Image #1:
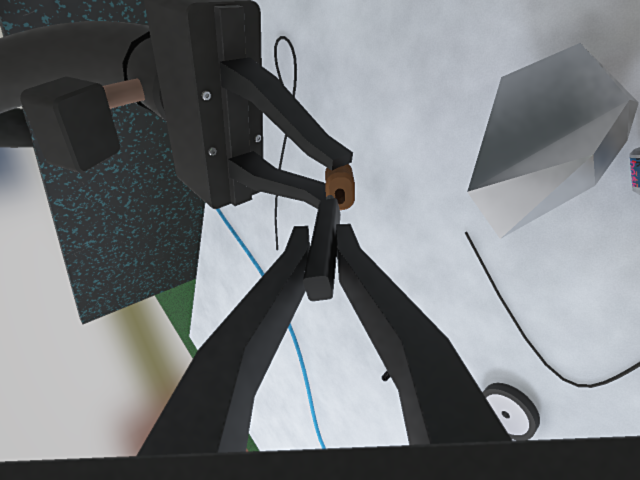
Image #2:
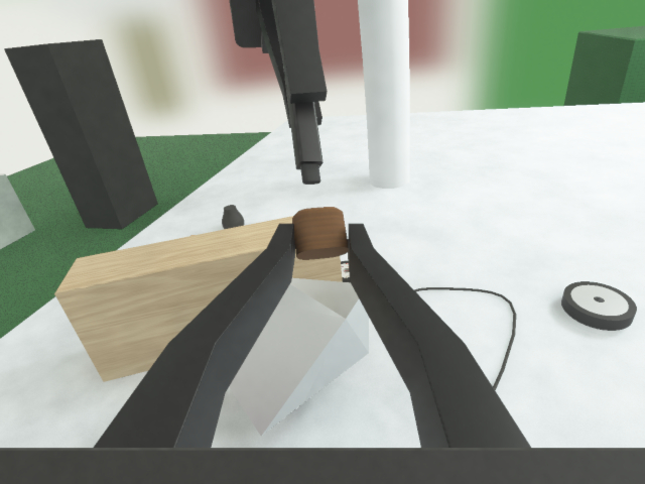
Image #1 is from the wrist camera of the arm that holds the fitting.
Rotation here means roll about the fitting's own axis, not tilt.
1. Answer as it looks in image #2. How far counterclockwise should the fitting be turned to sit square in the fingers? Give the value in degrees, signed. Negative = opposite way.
10

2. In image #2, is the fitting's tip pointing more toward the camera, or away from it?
Toward
